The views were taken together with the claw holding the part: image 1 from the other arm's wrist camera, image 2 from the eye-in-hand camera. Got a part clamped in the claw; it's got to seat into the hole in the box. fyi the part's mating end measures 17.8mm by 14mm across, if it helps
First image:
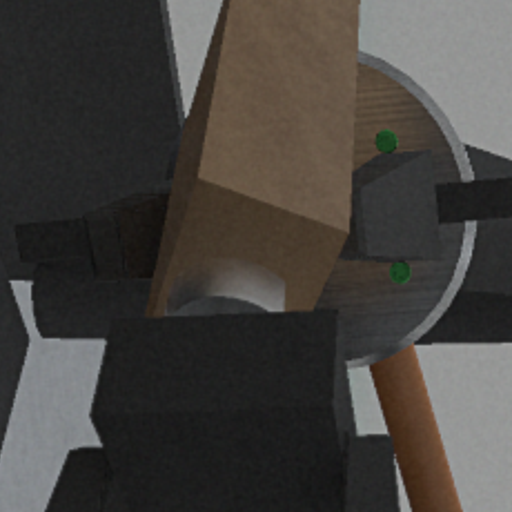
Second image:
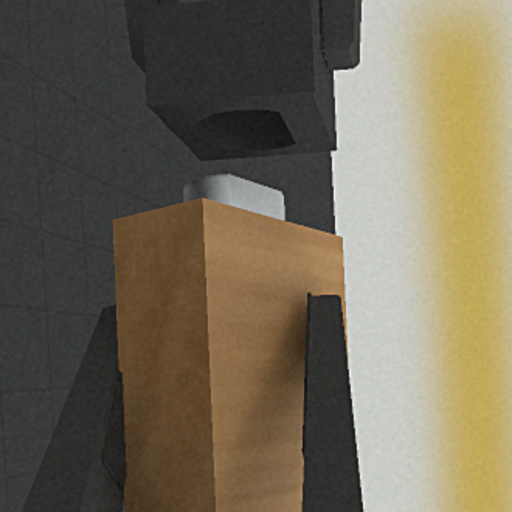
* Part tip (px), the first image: (229, 345)
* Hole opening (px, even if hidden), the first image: (249, 396)
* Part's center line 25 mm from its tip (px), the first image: (244, 228)
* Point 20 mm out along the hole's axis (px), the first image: (261, 292)
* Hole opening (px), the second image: (252, 131)
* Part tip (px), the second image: (234, 188)
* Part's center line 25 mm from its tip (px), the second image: (240, 331)
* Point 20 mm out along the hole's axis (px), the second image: (257, 245)
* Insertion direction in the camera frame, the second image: [-0.05, -1.00, 0.02]
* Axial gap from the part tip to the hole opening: 1.0 cm
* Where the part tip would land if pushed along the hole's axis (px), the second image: (232, 132)
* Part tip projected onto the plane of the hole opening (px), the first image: (221, 398)

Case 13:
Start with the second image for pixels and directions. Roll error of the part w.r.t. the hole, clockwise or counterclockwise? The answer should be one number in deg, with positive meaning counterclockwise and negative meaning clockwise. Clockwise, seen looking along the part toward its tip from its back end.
+27.3

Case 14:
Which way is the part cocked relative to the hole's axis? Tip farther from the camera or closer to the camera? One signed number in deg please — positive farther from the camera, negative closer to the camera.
0.0
